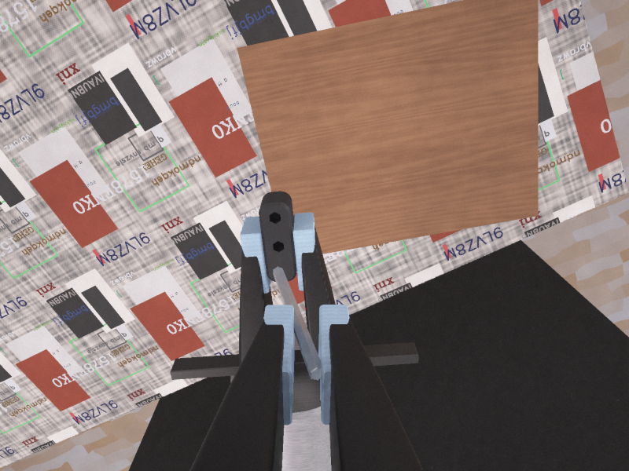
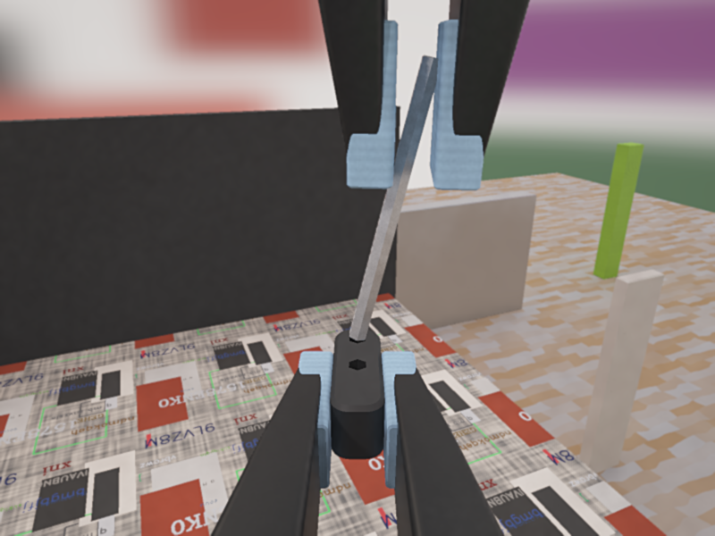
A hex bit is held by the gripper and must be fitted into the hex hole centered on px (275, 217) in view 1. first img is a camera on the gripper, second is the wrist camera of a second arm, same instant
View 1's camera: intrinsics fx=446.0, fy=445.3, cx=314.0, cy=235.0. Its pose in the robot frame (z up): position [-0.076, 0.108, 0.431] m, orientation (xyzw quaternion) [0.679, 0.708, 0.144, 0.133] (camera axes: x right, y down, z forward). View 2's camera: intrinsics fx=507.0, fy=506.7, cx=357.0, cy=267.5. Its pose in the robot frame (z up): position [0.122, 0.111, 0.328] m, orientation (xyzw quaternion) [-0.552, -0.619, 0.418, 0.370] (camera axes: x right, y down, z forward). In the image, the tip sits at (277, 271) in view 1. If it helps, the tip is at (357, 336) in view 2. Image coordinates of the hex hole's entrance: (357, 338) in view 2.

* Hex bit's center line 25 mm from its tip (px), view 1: (289, 300)
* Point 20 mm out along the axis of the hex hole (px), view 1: (271, 236)
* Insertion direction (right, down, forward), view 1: [-0.01, -0.40, 0.92]
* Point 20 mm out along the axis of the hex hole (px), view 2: (357, 277)
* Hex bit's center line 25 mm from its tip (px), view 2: (381, 246)
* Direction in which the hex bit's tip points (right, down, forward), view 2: [-0.23, 0.90, 0.37]
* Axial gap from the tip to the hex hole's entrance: 12.2 mm
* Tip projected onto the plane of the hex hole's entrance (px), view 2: (357, 376)
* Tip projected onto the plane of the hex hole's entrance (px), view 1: (279, 258)
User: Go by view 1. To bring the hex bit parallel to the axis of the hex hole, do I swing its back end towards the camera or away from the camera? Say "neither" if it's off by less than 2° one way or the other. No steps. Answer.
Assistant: Away
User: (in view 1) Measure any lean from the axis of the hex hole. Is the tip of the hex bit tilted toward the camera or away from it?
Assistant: away
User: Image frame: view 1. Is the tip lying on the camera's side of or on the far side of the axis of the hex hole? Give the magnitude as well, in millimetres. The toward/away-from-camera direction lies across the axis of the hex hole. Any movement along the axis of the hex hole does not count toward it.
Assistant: 18.7 mm to the far side
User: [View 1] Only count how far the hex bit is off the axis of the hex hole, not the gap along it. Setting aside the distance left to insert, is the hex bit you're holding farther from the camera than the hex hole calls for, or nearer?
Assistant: Farther
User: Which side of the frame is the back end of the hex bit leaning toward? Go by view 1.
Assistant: Right
